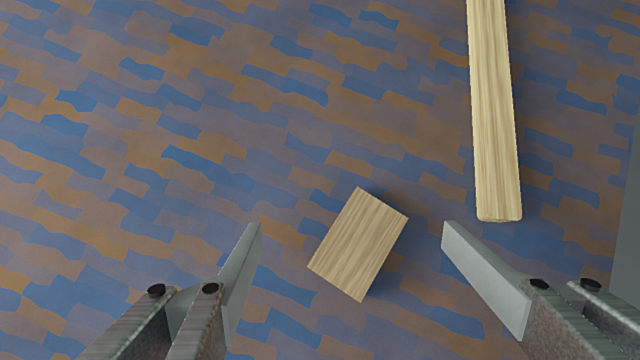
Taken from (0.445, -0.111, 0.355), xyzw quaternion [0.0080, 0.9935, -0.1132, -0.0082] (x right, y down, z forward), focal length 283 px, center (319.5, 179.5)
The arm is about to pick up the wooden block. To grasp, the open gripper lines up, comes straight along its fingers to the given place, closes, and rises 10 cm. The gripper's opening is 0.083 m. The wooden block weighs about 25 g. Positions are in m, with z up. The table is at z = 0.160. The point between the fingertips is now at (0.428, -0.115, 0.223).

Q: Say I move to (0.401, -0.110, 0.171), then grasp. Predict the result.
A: A finger hits the wooden block on the way in.

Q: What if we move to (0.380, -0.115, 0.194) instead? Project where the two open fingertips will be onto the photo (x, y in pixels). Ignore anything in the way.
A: (356, 236) and (503, 235)

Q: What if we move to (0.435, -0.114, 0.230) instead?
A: (242, 239) and (433, 237)
